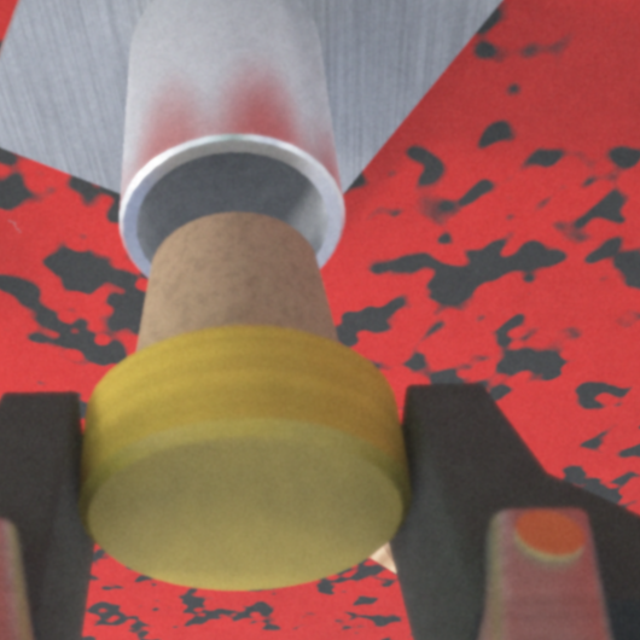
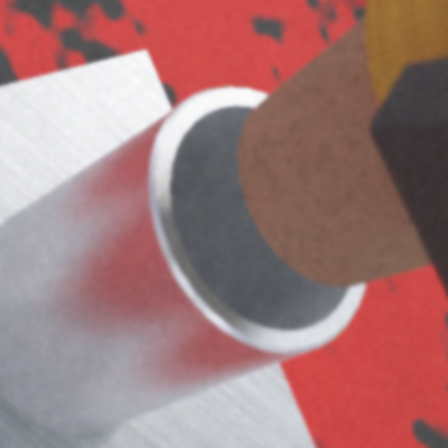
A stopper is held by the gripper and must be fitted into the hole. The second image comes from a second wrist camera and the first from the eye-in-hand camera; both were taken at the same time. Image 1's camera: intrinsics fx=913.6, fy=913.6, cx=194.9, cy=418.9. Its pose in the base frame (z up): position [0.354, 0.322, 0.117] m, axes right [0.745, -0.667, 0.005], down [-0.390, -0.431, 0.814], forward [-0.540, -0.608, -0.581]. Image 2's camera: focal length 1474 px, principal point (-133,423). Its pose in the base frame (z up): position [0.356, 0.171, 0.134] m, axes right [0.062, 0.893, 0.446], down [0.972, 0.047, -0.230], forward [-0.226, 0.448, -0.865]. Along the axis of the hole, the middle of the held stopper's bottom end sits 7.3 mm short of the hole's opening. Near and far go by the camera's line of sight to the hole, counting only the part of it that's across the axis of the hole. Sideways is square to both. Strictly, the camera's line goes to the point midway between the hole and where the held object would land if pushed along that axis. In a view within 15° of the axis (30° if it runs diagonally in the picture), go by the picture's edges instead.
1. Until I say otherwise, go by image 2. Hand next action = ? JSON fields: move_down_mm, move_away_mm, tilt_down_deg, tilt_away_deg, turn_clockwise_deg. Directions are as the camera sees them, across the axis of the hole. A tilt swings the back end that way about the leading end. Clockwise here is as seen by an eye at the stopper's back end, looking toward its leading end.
{"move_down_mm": 0.1, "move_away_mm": 0.1, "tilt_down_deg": 0, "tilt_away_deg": 0, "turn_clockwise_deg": 0}
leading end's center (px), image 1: (234,276)
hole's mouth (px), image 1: (231,230)
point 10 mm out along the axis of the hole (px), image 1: (234,293)
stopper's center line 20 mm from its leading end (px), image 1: (240,422)
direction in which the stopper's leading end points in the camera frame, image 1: [-0.01, -0.81, 0.58]
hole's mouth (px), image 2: (266,216)
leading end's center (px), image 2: (321,186)
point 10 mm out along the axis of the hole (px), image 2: (344,175)
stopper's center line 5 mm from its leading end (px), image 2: (363,165)
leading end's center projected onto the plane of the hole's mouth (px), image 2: (265,215)
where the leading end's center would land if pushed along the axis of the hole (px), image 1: (232,230)
